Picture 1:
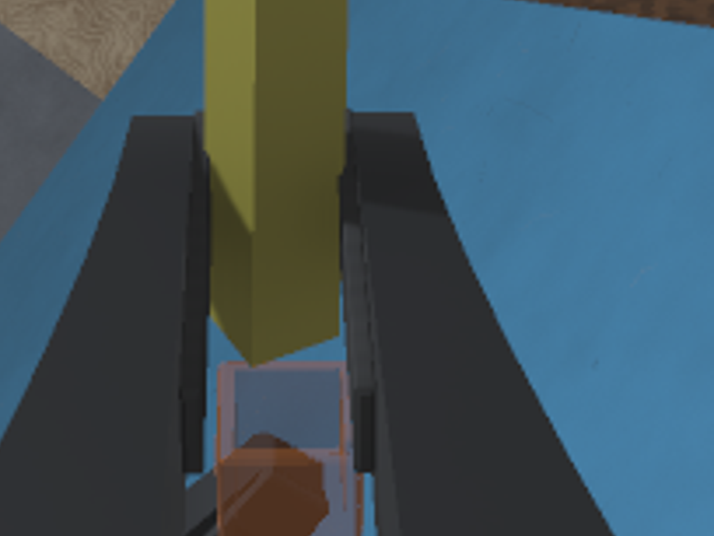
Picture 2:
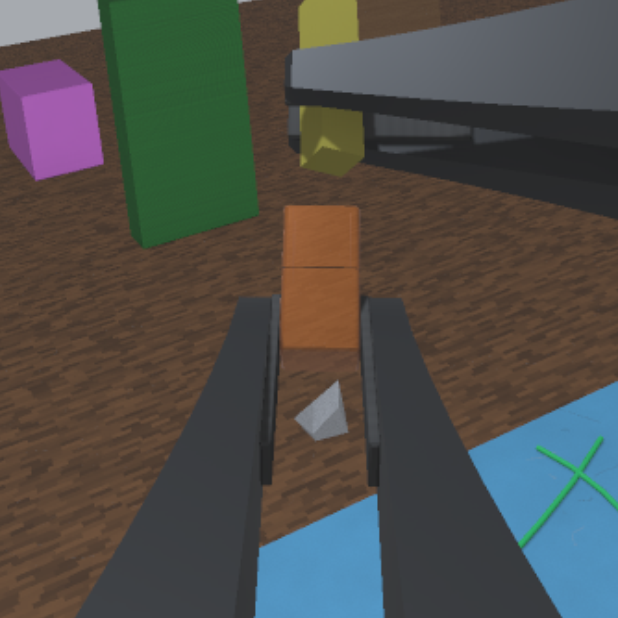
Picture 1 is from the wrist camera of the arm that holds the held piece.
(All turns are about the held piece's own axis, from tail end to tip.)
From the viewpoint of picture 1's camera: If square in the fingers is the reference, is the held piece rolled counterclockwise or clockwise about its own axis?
counterclockwise
